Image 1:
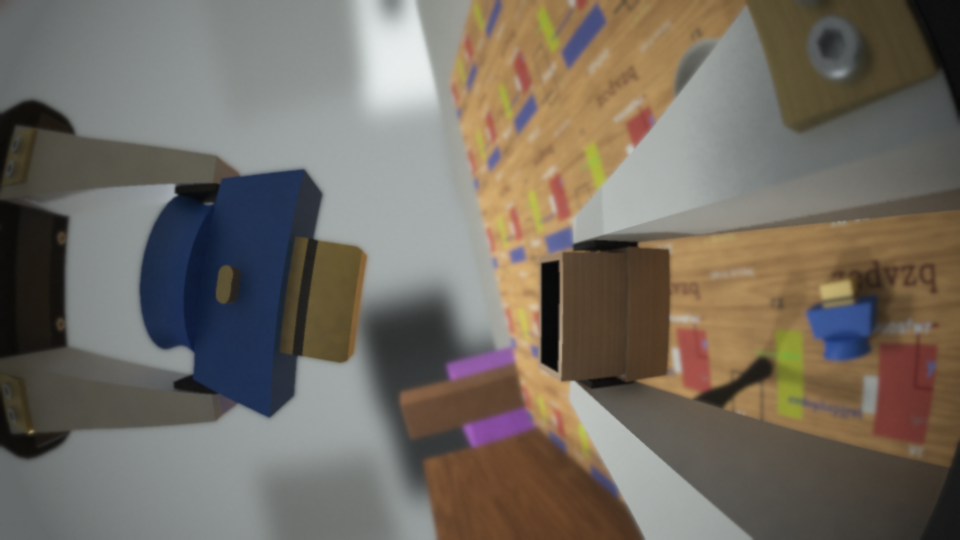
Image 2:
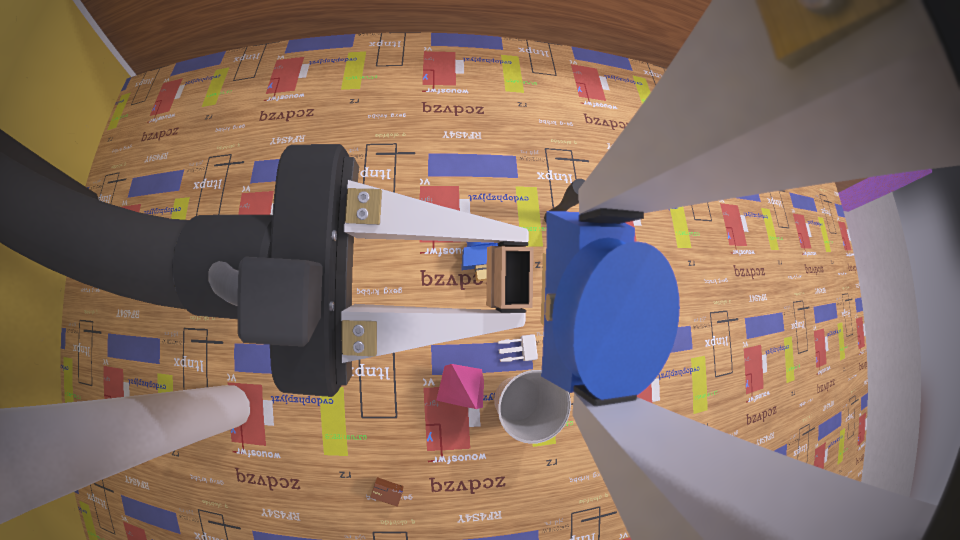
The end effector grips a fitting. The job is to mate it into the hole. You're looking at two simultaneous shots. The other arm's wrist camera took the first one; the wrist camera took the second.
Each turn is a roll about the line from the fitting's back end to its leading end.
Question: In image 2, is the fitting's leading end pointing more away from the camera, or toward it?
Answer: Away
